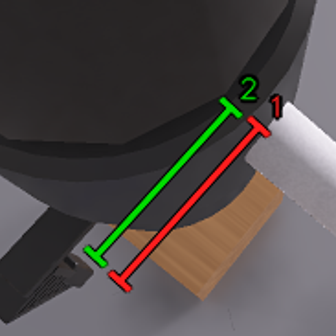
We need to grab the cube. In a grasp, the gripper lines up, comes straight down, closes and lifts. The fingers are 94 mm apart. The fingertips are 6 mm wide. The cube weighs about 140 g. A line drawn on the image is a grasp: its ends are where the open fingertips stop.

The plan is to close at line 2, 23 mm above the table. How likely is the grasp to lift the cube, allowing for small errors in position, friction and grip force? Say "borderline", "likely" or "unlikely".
likely
